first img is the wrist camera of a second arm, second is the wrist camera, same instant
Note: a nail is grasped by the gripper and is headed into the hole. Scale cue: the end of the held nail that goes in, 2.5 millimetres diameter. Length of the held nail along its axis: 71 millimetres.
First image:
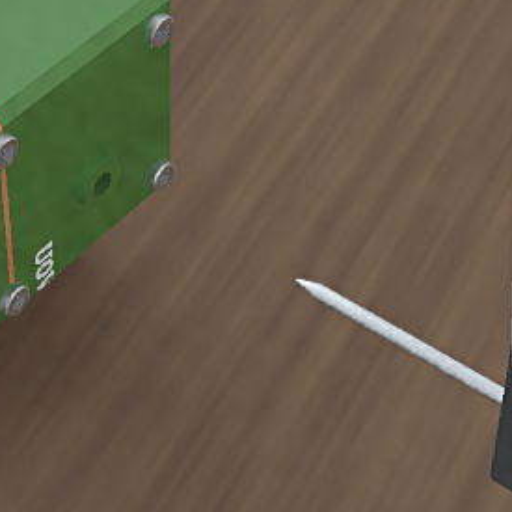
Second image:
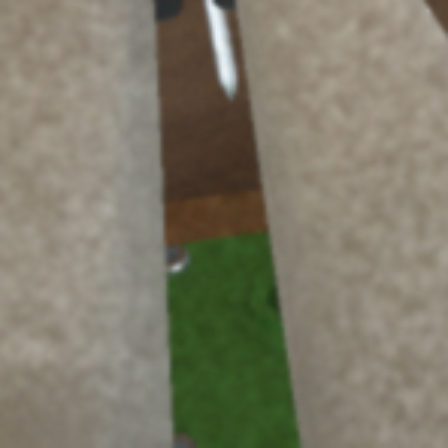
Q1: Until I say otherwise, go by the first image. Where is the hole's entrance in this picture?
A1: (102, 184)
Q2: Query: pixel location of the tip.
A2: (297, 279)
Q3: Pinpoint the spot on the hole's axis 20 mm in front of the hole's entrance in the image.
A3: (202, 241)
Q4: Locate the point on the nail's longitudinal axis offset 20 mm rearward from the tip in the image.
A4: (409, 343)
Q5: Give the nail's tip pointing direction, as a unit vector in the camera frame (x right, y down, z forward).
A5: [-0.79, -0.42, 0.44]
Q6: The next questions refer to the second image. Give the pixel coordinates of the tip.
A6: (231, 98)
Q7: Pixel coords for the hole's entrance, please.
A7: (281, 297)
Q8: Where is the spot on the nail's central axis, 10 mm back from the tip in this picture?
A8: (220, 35)
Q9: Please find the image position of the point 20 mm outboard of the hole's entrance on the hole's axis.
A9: (261, 189)
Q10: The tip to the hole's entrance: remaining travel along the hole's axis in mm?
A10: 36.8 mm
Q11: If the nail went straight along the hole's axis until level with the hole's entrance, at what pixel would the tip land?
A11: (270, 306)
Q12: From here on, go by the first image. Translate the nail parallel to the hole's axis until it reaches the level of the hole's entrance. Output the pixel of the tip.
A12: (109, 172)
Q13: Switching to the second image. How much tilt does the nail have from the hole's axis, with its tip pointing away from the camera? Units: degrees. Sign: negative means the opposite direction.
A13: 0
